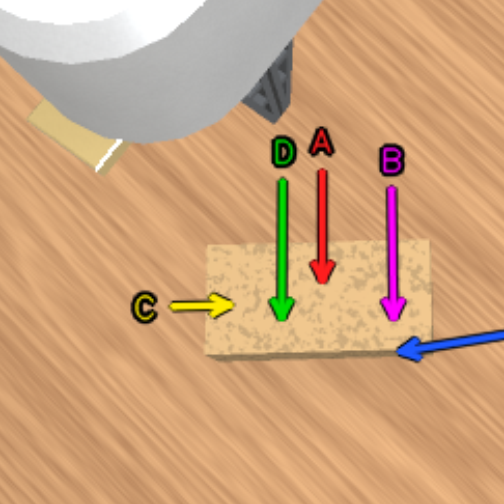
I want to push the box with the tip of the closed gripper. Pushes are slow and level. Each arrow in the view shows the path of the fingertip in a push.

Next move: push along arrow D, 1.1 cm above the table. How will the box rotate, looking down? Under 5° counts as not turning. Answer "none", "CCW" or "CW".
CCW

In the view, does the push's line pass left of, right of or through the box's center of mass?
Left of it

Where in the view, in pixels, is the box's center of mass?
(322, 301)

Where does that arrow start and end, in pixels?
From (282, 181) to (281, 317)
